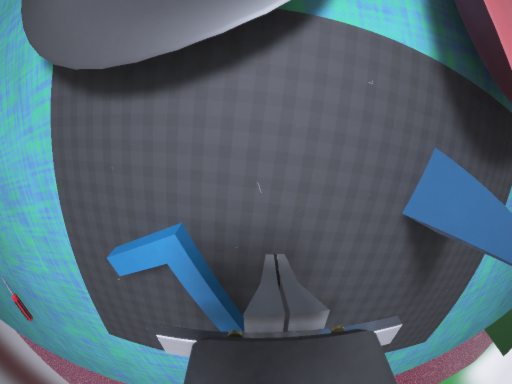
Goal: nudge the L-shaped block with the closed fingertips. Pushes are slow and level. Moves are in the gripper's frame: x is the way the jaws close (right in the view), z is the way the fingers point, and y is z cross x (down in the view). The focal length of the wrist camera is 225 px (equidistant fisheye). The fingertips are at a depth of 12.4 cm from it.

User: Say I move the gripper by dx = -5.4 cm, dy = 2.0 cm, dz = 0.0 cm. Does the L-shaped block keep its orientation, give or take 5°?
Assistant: Yes.

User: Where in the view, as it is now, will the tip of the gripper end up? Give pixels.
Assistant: (187, 280)

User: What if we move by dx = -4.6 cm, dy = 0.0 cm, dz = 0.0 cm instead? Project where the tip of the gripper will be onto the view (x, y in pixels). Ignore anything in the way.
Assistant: (194, 256)

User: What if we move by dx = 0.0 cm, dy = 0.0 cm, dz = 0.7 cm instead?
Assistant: (273, 250)

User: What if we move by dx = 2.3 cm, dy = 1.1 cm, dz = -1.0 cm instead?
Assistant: (315, 280)
